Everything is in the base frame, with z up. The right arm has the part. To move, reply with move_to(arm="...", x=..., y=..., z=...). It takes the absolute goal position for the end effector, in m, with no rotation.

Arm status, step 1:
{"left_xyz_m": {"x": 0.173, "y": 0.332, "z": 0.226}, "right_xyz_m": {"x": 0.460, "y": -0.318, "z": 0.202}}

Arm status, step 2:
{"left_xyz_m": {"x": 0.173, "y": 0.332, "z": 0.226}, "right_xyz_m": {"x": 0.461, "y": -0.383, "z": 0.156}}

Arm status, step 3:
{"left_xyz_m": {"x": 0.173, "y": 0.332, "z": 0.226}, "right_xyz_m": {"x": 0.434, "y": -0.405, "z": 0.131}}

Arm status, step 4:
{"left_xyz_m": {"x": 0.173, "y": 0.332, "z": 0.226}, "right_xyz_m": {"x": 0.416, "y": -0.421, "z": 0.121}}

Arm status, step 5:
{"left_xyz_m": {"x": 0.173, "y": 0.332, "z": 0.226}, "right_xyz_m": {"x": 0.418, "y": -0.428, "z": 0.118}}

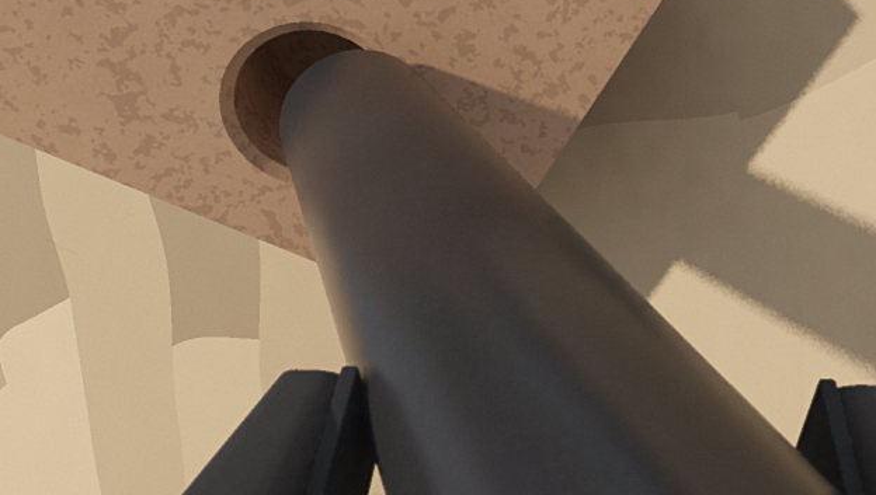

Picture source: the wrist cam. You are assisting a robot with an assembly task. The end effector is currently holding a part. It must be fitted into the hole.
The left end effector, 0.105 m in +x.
move_to(arm="left", x=0.278, y=0.332, z=0.226)
